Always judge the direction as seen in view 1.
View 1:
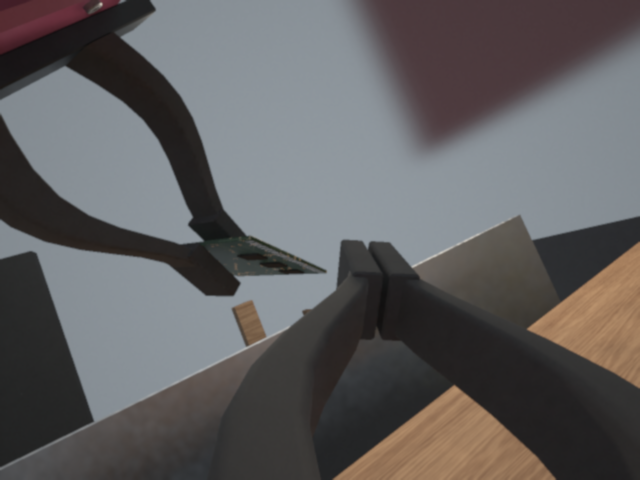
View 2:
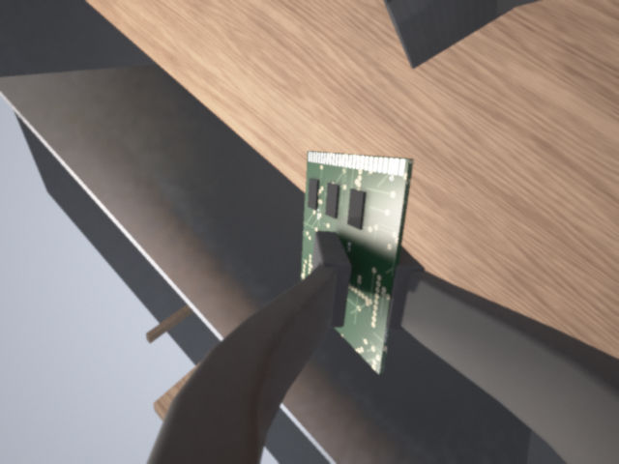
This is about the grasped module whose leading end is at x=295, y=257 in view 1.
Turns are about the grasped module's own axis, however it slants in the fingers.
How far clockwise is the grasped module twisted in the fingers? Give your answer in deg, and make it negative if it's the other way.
-24
